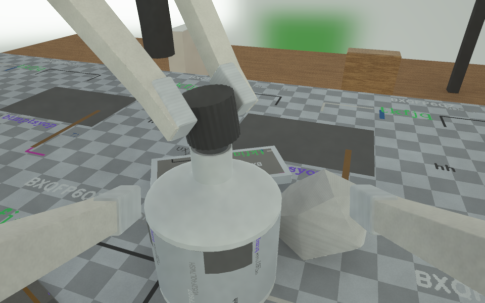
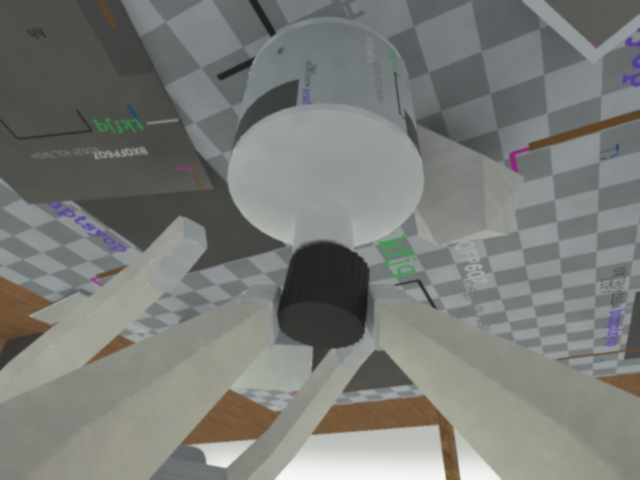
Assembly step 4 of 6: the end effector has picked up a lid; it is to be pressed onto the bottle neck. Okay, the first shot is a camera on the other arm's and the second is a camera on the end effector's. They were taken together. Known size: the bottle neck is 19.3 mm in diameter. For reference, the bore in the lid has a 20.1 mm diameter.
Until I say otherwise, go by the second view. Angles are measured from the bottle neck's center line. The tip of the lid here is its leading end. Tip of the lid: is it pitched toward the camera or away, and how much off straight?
Away, 5°
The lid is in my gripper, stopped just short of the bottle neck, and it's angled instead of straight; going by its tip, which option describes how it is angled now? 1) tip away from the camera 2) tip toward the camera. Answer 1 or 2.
1
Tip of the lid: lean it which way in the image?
Left
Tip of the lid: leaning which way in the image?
Right
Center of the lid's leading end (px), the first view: [214, 135]
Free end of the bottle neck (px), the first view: [211, 145]
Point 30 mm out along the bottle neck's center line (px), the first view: [207, 81]
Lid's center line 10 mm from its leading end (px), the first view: [209, 116]
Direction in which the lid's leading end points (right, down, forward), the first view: [0.14, 0.84, 0.52]
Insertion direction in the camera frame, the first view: [0.00, 0.86, 0.51]
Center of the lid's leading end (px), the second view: [329, 270]
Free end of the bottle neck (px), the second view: [322, 258]
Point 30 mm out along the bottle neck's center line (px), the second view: [319, 351]
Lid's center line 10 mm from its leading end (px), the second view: [324, 297]
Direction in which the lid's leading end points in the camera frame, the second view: [0.15, -0.74, 0.65]
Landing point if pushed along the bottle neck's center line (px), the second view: [329, 258]
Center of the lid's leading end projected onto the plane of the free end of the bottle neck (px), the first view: [214, 143]
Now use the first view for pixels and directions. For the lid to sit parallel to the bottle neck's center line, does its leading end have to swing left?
Yes
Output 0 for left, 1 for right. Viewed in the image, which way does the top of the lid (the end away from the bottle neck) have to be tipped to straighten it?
1
